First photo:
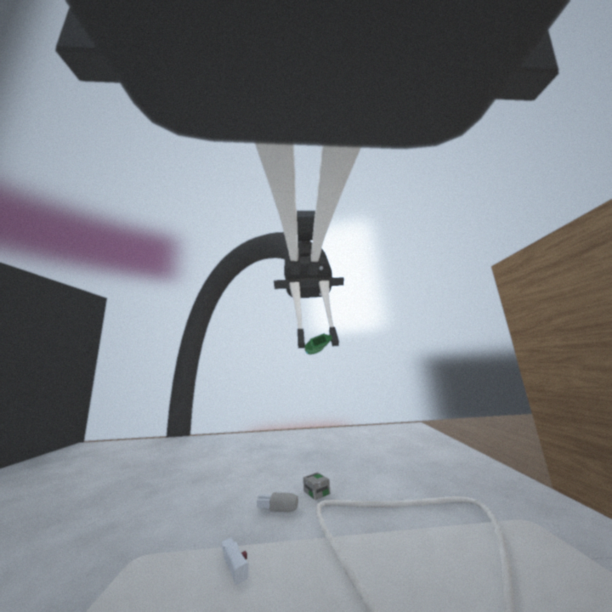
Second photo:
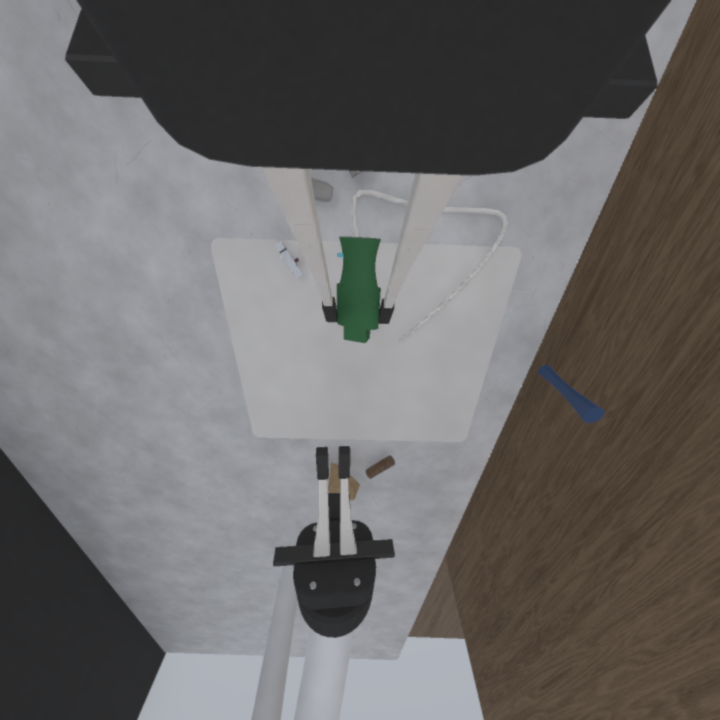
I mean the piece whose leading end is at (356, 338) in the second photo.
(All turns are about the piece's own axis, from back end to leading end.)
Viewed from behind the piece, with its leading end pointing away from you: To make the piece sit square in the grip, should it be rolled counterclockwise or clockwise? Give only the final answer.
counterclockwise

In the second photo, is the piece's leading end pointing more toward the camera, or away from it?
away

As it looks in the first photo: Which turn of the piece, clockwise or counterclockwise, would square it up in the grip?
clockwise

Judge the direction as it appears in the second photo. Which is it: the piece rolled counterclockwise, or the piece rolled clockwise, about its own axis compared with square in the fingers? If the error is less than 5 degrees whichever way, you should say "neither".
clockwise

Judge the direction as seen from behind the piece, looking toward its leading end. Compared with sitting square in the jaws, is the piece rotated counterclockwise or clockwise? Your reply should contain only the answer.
clockwise
